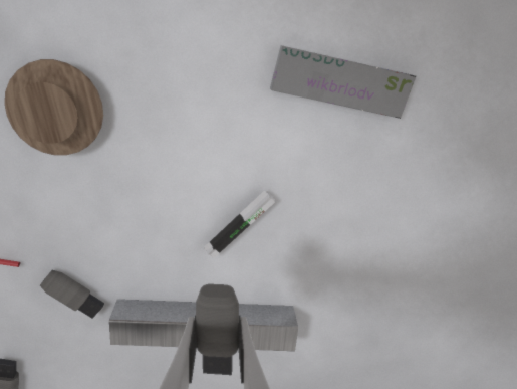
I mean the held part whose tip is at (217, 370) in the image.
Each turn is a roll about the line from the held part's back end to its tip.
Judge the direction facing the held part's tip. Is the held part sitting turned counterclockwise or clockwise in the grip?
counterclockwise
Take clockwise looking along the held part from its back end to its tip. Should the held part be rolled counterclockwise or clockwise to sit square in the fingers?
counterclockwise
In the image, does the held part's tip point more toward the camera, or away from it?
away
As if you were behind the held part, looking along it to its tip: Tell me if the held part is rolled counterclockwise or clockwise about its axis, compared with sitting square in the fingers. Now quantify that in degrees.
clockwise, 4.4 degrees
